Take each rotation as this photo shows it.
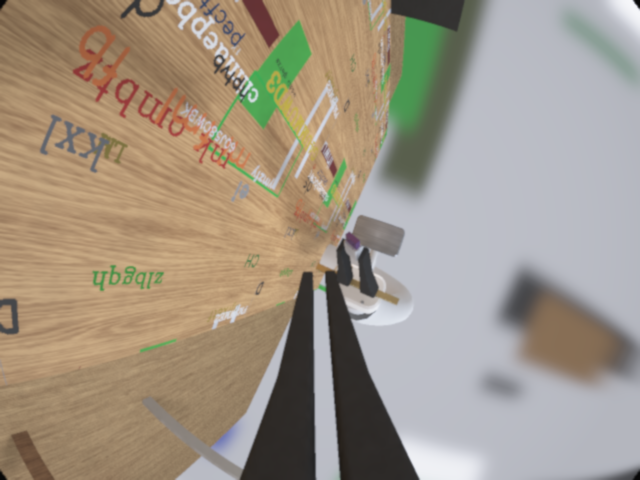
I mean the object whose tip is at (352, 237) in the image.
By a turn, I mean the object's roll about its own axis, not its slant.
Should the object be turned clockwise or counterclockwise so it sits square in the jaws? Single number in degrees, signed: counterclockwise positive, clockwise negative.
19.5
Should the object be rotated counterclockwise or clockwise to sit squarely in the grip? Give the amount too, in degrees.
19.5° counterclockwise
